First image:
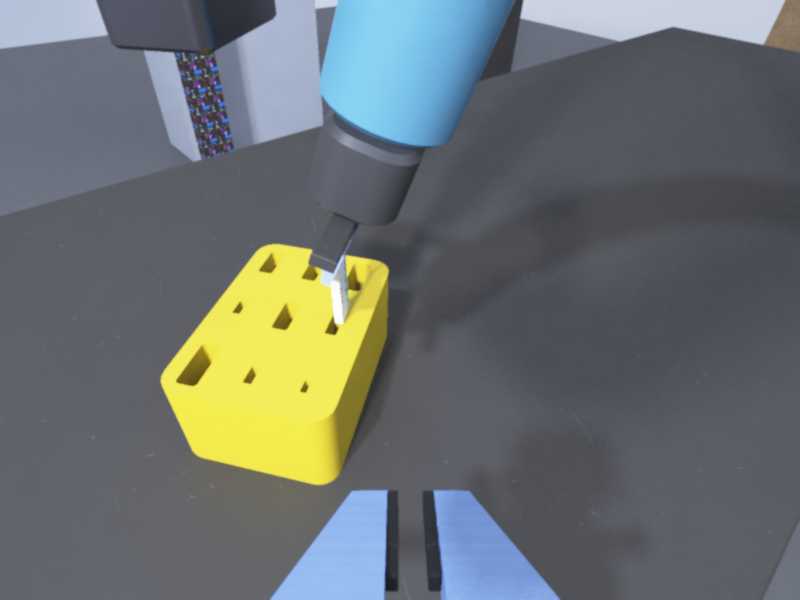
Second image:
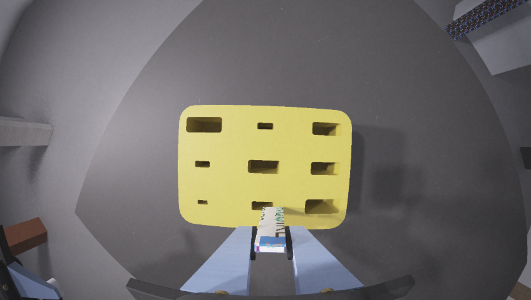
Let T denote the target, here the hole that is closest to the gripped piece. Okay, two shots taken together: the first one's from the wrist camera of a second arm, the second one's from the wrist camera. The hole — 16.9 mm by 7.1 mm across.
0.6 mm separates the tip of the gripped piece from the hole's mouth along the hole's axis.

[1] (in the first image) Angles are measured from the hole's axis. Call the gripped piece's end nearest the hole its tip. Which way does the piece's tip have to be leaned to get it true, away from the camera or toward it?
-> Toward

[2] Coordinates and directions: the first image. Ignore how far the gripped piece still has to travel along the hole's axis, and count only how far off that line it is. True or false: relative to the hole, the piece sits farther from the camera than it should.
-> True

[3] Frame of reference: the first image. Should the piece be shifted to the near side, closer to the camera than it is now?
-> Yes
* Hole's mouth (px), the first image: (334, 324)
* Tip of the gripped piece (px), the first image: (342, 315)
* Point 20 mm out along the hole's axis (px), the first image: (332, 298)
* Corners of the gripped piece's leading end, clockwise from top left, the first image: (342, 306), (348, 307), (342, 324), (335, 323)
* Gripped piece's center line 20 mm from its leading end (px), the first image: (340, 291)
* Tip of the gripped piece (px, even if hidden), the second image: (273, 209)
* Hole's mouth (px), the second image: (262, 206)
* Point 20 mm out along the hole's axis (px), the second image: (262, 215)
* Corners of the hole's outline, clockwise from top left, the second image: (251, 201), (274, 202), (273, 210), (251, 210)
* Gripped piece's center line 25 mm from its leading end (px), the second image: (272, 221)
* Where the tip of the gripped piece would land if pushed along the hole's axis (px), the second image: (273, 209)
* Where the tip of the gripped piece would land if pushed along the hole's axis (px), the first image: (342, 316)

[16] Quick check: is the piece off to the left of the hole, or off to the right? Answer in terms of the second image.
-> It's off to the right.
